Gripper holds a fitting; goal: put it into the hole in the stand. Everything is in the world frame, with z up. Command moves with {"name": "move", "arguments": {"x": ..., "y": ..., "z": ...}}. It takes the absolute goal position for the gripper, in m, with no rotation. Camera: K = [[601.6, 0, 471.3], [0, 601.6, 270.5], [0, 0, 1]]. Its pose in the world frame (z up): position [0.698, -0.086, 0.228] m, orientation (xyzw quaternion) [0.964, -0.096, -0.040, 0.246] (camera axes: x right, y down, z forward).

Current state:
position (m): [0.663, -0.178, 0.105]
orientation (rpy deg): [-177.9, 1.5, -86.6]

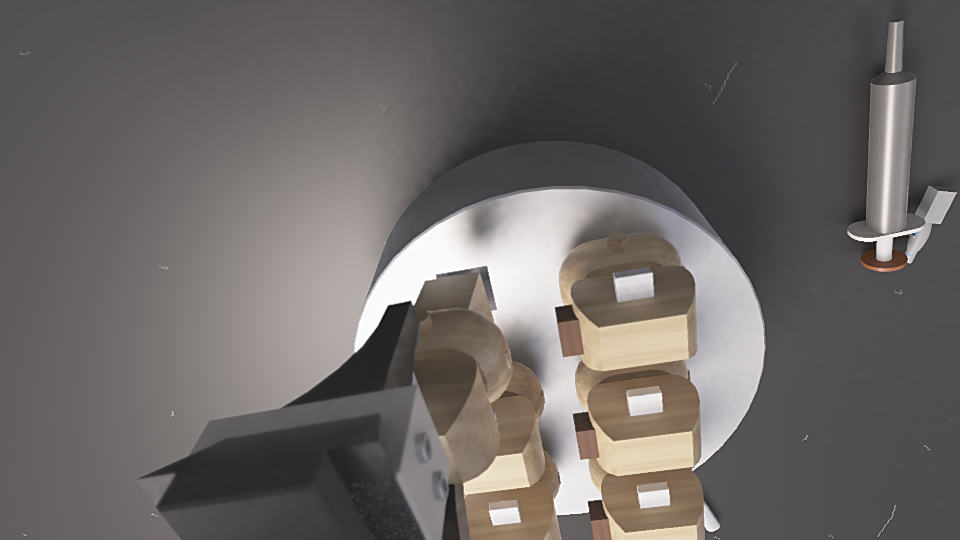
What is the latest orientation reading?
[-177.9, 1.5, -86.6]
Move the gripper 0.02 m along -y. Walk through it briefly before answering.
Now at [0.663, -0.178, 0.105]
Move by [0.000, -0.020, 0.000]
x: 0.663 + 0.000 = 0.663
y: -0.178 - 0.020 = -0.198
z: 0.105 + 0.000 = 0.105
So: {"name": "move", "arguments": {"x": 0.663, "y": -0.198, "z": 0.105}}
